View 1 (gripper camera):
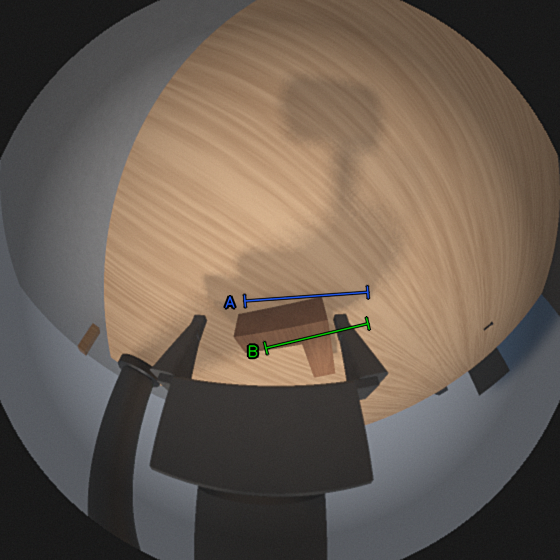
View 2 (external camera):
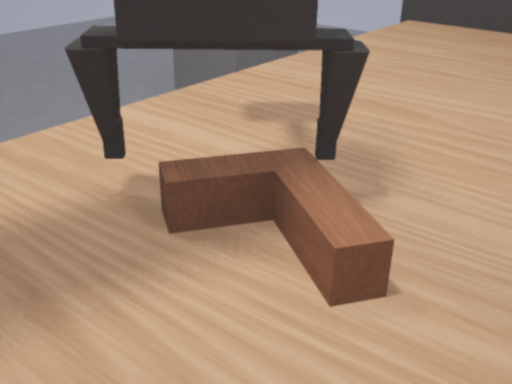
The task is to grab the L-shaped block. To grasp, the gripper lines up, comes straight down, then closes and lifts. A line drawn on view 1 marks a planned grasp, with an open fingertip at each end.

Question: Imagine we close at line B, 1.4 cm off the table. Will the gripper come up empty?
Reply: No
